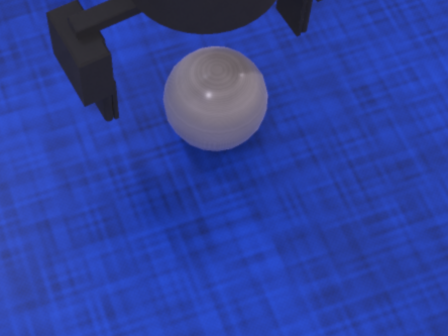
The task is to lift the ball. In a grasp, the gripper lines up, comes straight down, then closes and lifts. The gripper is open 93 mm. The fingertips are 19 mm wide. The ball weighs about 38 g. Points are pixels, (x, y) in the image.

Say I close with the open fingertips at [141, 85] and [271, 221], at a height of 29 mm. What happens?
A finger catches its edge, and pushes it aside.
